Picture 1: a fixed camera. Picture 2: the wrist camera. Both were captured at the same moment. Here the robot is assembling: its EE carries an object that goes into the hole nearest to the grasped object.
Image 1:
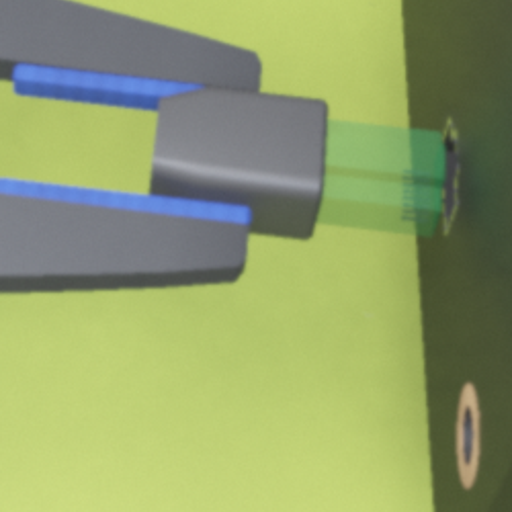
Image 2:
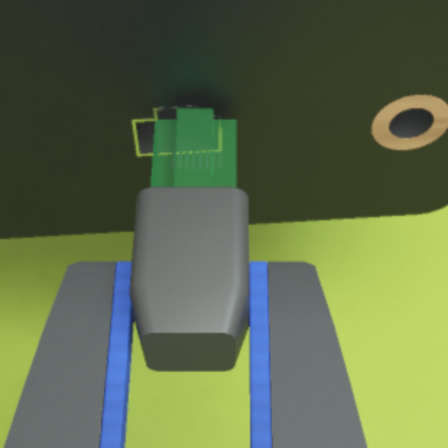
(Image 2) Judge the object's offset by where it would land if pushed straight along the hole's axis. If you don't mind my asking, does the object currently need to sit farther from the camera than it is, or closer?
farther
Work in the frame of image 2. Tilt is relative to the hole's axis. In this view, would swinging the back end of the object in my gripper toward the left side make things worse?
Yes
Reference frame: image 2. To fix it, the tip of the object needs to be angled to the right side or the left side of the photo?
It needs to be angled to the left side.
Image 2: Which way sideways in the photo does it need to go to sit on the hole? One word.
left
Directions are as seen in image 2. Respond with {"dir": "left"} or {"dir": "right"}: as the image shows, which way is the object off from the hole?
{"dir": "right"}
